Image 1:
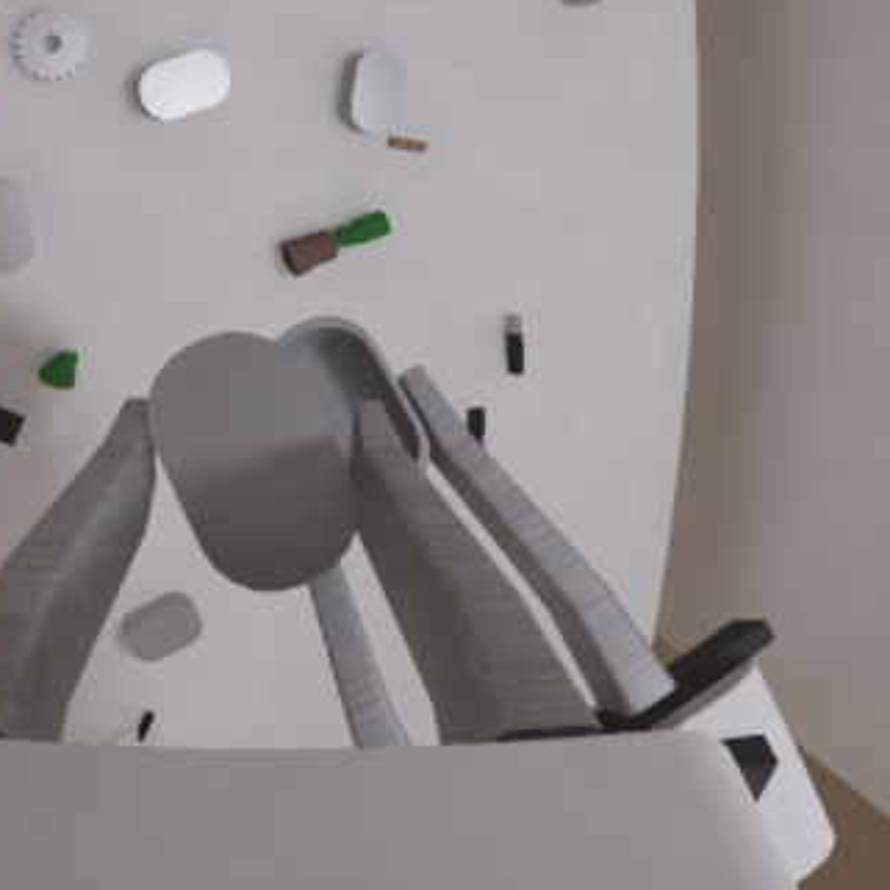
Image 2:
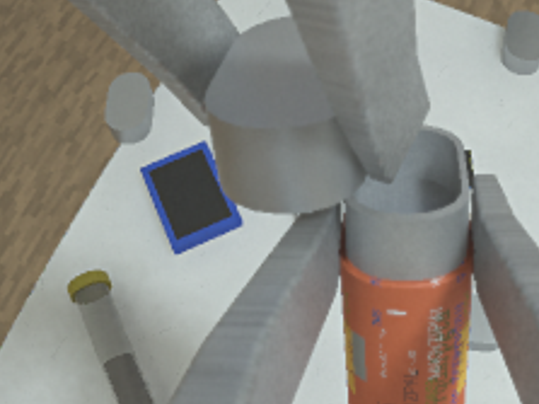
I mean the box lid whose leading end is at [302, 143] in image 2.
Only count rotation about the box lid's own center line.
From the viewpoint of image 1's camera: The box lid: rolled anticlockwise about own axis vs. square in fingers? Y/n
Yes
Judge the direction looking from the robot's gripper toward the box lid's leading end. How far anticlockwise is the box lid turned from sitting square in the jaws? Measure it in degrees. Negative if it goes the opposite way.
25
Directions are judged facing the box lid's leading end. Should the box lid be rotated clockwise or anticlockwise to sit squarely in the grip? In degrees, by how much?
Anticlockwise, 25 deg
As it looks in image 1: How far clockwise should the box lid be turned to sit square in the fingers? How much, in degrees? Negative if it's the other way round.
25
